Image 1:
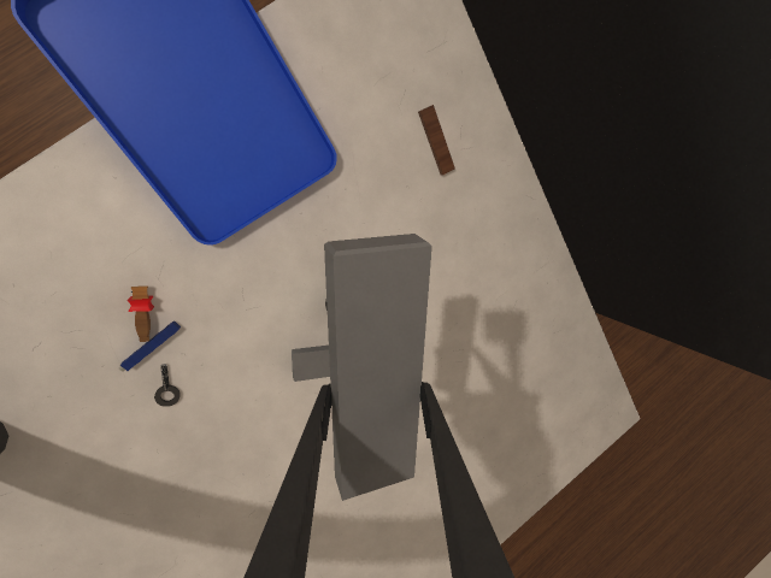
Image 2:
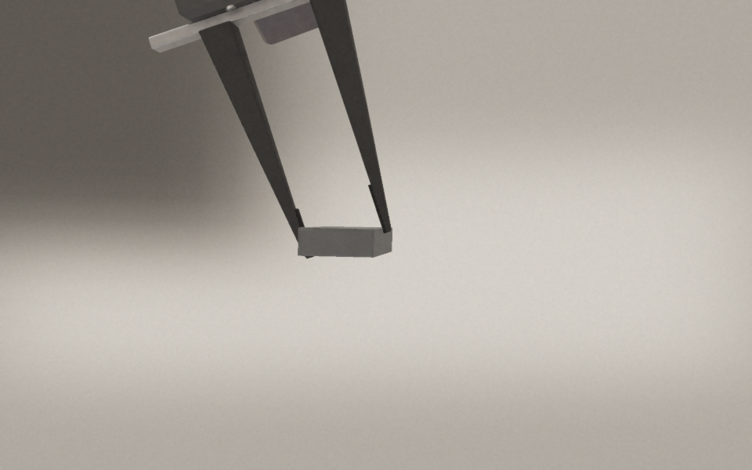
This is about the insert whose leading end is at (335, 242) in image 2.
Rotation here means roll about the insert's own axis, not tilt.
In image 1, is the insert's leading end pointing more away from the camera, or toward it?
away

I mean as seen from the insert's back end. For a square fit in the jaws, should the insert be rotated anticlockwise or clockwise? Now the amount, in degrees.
19 degrees clockwise
